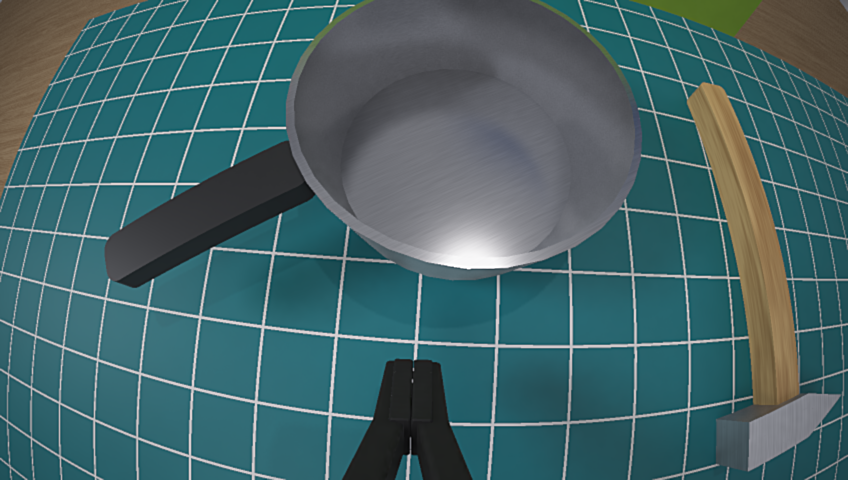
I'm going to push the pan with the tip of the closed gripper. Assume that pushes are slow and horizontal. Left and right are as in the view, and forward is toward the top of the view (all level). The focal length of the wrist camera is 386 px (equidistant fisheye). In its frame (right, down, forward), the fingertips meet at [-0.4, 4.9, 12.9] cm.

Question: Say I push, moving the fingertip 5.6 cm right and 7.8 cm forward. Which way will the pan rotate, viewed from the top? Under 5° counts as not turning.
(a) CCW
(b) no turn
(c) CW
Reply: a
